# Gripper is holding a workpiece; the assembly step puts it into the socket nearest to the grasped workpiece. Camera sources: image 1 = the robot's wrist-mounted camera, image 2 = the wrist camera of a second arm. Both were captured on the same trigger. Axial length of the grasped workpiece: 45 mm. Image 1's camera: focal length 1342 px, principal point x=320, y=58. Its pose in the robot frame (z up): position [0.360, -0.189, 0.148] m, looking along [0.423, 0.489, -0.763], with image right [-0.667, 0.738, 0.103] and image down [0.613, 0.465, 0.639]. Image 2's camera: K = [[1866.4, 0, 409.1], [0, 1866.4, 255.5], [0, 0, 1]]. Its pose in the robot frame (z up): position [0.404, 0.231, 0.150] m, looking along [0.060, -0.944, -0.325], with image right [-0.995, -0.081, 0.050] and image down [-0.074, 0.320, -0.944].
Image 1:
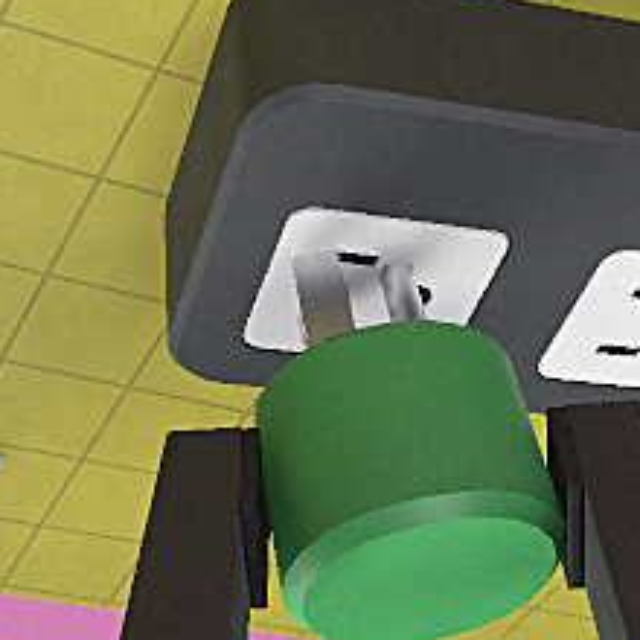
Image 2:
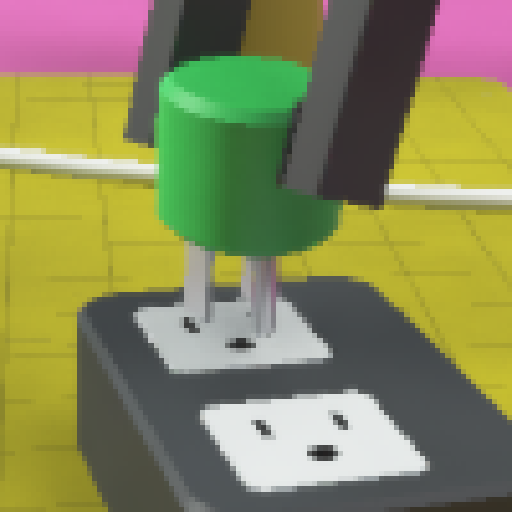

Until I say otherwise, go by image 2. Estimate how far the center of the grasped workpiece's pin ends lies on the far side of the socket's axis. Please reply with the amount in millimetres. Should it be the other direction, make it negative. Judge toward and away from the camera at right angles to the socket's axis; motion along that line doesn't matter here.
+5.0
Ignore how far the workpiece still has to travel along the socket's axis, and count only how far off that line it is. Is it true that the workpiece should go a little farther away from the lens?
No
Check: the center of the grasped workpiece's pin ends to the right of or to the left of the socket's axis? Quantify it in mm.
Right, 2.0 mm
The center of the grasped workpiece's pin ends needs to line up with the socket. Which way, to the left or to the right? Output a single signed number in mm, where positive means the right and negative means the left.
-2.0
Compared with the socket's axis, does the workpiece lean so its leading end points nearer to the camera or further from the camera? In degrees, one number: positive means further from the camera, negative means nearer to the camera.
+4
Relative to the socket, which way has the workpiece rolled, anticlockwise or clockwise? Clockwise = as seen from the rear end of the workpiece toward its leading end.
Anticlockwise
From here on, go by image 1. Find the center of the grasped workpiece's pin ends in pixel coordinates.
x=353, y=278
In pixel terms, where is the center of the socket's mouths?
x=374, y=293
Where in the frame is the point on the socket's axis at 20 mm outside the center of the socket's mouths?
x=394, y=413
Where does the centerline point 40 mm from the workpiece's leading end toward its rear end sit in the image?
x=420, y=545
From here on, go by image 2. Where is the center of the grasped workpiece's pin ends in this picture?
x=243, y=318
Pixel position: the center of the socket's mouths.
x=231, y=332
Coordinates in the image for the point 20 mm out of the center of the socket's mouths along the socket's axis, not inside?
x=234, y=226
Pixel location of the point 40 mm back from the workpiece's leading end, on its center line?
x=253, y=109
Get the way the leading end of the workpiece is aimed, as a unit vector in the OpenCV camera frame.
[-0.08, 0.92, 0.39]
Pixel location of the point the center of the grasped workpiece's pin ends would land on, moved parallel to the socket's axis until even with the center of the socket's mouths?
x=243, y=322
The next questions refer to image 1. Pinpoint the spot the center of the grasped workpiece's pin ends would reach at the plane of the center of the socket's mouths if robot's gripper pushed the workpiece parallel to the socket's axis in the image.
x=352, y=274
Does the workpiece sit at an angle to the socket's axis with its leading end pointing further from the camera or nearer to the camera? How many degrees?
Nearer, 2 degrees
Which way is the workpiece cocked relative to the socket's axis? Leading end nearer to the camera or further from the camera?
Nearer
